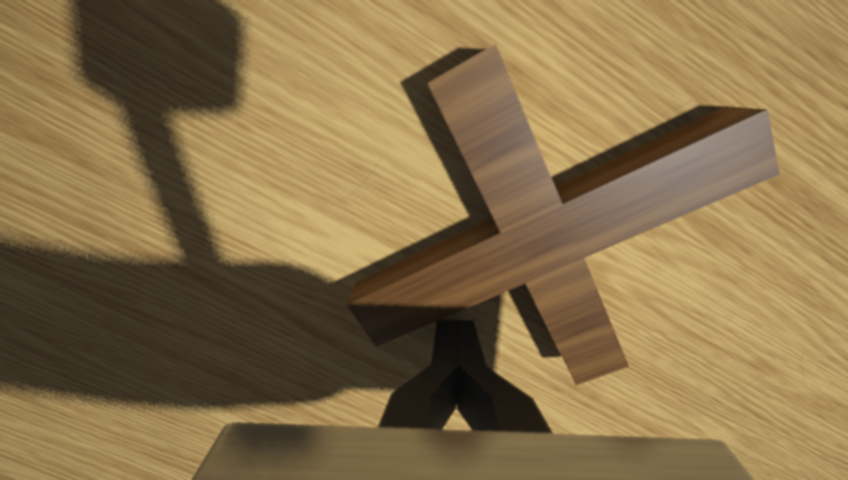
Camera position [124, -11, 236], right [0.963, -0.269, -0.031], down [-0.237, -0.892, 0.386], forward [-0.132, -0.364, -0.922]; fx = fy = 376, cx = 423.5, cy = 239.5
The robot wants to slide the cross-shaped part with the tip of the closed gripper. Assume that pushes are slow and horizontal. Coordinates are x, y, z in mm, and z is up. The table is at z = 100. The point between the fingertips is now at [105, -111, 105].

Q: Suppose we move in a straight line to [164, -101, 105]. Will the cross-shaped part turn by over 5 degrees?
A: Yes

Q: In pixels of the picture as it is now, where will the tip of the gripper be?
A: [593, 290]
